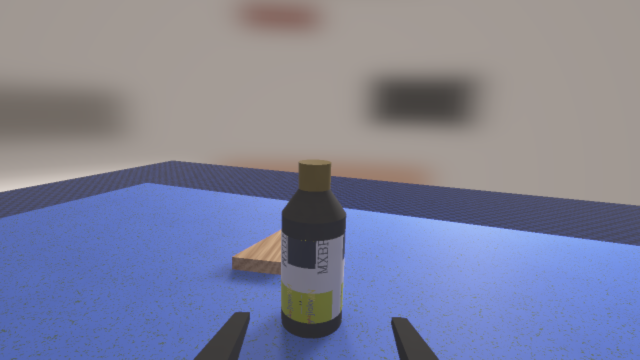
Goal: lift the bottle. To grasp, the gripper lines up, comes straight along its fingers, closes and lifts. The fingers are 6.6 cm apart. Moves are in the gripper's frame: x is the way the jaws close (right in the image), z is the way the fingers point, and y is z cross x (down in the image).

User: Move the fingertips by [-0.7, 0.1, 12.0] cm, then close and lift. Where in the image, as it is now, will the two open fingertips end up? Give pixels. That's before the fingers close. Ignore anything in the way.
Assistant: [274, 226] and [354, 228]

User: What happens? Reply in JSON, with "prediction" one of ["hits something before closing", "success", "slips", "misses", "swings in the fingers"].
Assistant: {"prediction": "slips"}

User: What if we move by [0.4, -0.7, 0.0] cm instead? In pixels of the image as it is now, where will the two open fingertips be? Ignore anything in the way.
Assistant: [258, 302] and [400, 307]

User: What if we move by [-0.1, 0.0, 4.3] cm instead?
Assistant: [263, 271] and [374, 274]

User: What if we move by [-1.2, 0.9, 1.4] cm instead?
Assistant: [233, 314] and [361, 318]

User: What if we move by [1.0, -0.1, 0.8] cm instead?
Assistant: [273, 303] and [408, 308]

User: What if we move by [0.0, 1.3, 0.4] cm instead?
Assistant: [252, 333] and [387, 338]
